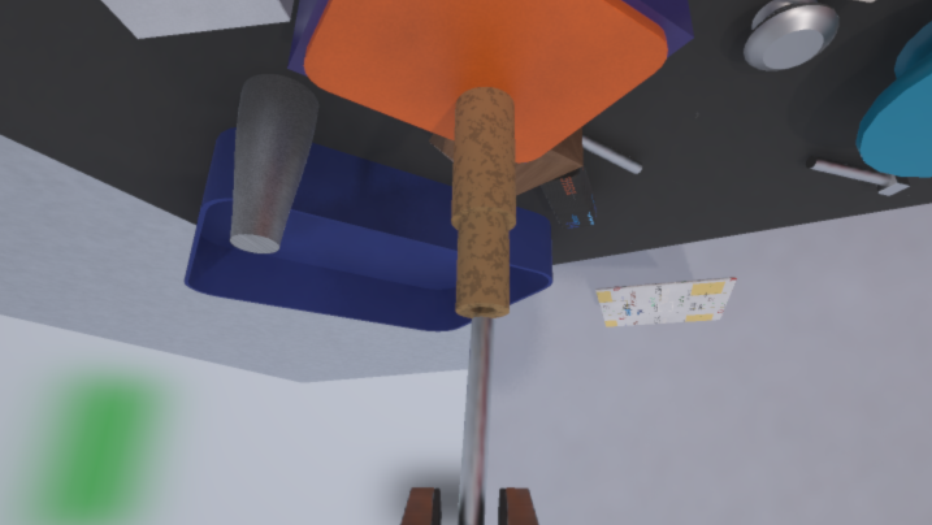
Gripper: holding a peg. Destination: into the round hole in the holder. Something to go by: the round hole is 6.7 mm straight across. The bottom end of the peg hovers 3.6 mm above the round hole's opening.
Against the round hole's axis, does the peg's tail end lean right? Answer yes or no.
No
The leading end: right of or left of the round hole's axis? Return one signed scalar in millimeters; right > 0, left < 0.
0
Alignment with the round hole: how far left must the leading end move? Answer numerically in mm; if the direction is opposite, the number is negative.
0
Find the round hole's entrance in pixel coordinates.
(482, 311)
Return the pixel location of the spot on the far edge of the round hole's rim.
(482, 315)
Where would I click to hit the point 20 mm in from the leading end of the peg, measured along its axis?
(478, 399)
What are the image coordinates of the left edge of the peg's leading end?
(471, 319)
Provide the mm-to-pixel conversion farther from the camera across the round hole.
1.1
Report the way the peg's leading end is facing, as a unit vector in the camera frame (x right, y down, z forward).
[0.07, -0.93, 0.36]
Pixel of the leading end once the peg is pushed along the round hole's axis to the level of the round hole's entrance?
(483, 306)
